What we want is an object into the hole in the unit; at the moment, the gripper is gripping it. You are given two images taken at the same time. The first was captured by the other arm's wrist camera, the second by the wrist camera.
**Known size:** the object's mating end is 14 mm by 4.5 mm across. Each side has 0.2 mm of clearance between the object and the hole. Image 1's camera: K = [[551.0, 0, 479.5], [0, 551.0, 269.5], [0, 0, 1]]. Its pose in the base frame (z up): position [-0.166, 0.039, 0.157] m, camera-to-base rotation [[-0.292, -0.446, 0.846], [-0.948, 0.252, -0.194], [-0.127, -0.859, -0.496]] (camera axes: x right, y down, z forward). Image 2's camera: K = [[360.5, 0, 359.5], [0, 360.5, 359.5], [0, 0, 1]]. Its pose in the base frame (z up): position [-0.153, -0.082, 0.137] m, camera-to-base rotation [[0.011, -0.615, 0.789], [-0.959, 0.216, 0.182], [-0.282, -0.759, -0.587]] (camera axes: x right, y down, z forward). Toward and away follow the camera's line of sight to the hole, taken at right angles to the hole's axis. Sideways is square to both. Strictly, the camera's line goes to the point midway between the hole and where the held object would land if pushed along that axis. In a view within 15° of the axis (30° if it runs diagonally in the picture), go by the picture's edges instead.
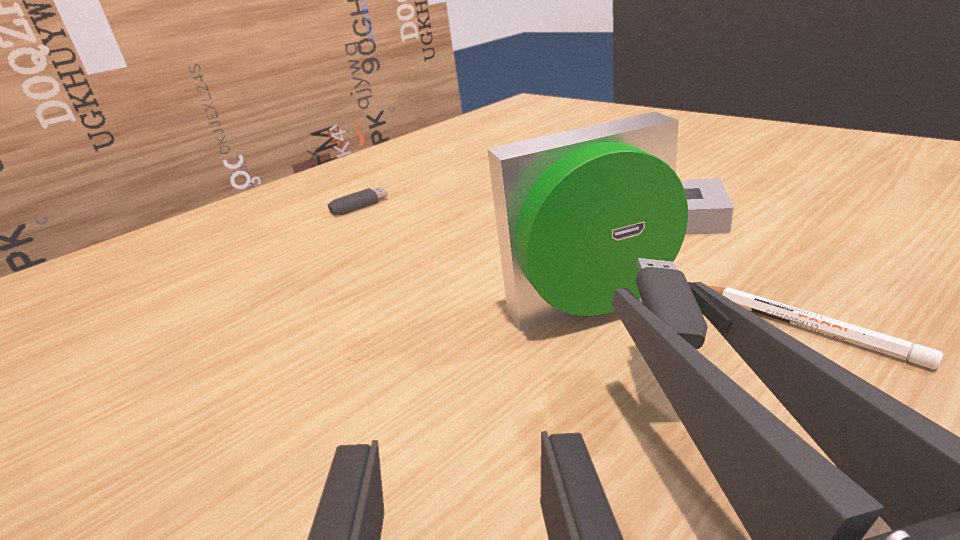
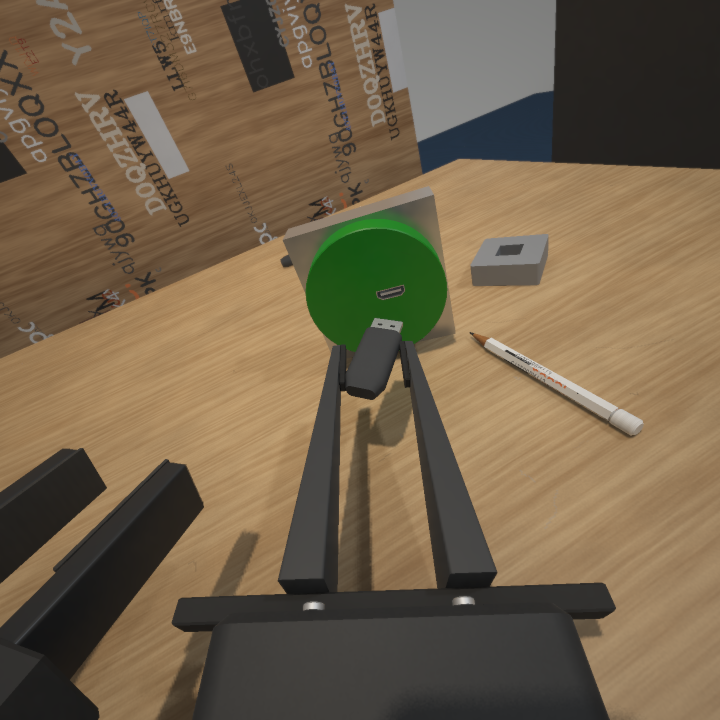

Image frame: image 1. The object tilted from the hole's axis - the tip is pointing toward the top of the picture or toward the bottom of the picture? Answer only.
up
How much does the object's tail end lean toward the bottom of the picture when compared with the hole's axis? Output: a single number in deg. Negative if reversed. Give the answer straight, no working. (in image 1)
17
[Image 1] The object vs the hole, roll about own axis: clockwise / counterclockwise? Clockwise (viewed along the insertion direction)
clockwise
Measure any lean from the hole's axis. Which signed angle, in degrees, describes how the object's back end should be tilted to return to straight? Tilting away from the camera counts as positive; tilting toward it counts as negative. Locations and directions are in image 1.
+11°
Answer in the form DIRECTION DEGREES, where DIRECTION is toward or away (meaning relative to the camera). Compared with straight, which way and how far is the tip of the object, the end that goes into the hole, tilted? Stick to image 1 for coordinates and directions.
away 11
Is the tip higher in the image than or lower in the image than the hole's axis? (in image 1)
lower
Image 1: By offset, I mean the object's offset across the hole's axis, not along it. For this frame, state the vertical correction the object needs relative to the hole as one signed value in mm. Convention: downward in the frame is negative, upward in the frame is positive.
+4.0 mm
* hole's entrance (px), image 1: (628, 231)
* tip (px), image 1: (654, 264)
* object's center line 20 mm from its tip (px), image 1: (666, 295)
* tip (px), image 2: (388, 323)
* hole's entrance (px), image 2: (390, 293)
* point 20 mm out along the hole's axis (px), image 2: (393, 312)
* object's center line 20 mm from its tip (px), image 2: (377, 351)
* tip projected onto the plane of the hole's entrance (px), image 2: (386, 298)
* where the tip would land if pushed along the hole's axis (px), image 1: (621, 238)
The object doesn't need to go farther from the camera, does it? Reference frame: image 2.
No, it doesn't.
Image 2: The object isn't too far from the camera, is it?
Yes, it is.
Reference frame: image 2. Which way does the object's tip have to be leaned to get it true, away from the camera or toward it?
Away
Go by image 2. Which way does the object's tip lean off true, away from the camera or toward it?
Toward
